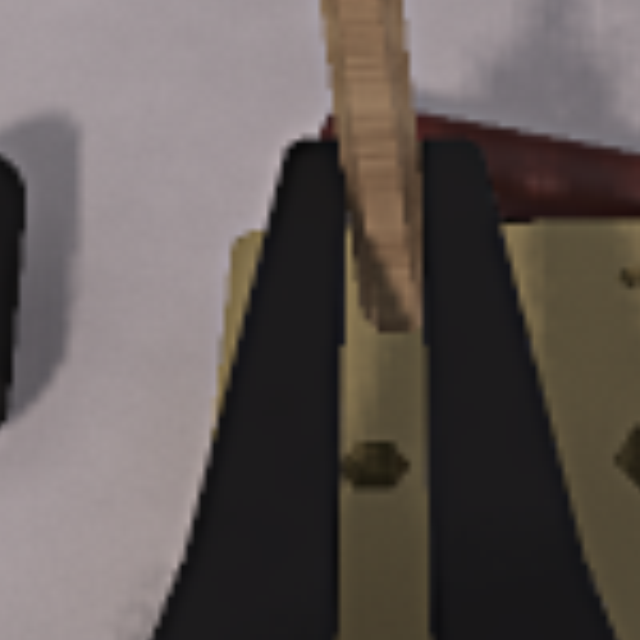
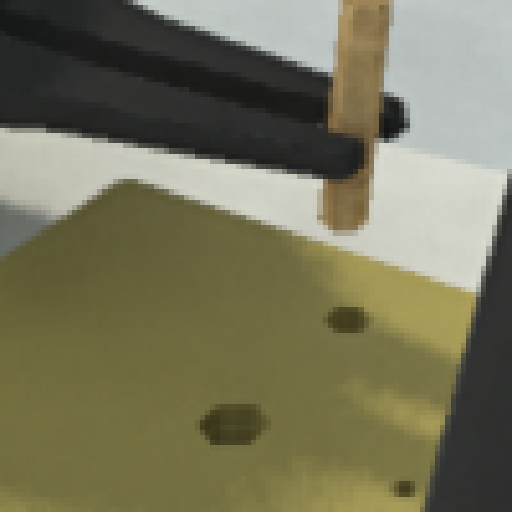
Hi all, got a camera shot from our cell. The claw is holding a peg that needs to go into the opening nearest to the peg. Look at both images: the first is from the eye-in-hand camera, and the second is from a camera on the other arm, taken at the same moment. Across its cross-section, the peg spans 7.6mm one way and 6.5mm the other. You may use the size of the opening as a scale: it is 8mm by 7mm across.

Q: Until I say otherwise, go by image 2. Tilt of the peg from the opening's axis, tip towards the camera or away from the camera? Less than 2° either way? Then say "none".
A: none
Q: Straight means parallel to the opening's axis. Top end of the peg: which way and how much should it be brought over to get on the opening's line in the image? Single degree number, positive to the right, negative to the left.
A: -5.6°
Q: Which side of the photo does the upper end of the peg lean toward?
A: The right.
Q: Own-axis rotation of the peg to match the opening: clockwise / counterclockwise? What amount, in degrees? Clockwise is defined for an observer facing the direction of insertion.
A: 0.0°
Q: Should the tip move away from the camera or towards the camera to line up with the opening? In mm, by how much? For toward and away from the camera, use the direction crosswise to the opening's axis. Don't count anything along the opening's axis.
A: away, 3.4 mm
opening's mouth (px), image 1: (373, 466)
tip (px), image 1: (398, 314)
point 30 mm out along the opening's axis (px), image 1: (361, 255)
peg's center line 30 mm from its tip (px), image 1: (368, 60)
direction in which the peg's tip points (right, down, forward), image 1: [0.10, 0.84, 0.53]
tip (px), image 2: (342, 222)
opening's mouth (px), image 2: (348, 320)
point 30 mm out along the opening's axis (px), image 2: (347, 161)
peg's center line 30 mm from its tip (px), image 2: (361, 50)
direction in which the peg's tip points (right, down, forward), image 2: [-0.17, 0.87, 0.47]
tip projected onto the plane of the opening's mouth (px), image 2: (343, 332)
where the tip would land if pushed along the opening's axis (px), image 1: (404, 457)
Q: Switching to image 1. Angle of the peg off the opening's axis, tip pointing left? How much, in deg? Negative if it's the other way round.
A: -3.3
